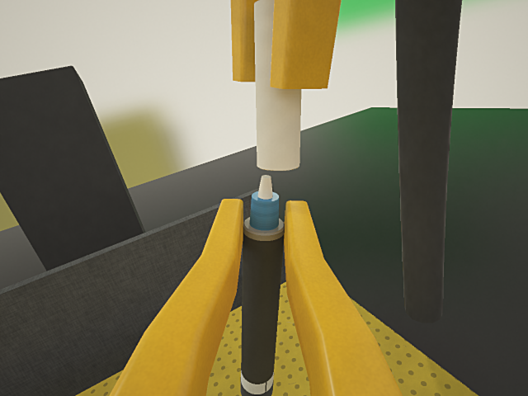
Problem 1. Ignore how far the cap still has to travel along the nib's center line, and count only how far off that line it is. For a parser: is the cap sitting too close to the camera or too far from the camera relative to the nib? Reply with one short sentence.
It is too far from the camera.
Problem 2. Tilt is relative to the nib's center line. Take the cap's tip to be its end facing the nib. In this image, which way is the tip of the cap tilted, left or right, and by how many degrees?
Right, 3 degrees
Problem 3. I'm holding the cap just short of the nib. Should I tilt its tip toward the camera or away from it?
Away from the camera.
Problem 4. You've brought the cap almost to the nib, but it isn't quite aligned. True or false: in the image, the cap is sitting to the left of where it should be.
False
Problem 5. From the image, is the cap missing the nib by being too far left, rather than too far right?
No
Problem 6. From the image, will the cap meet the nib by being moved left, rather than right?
Yes
